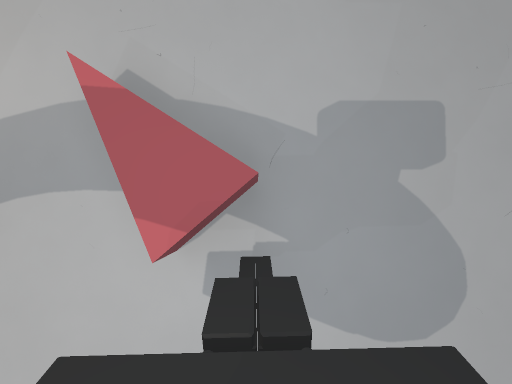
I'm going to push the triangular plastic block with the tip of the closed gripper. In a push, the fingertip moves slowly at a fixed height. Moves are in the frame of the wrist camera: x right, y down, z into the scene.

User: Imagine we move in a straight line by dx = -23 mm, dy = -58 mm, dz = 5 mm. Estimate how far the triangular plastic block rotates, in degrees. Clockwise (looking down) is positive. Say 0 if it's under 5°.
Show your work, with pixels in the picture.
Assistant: The push goes from [255, 266] to [220, 174].
In the picture, it goes mostly up.
The center of mass is at [170, 166].
The push's line passes right of the center of mass.
Pushing up, right of the center of mass, turns it counterclockwise.
Answer: -18
